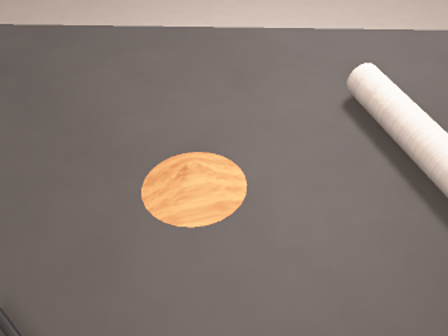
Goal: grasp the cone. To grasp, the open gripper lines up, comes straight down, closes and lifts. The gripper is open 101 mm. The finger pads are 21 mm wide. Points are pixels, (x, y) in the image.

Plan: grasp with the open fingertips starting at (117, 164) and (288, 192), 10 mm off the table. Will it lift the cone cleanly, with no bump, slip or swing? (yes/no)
no
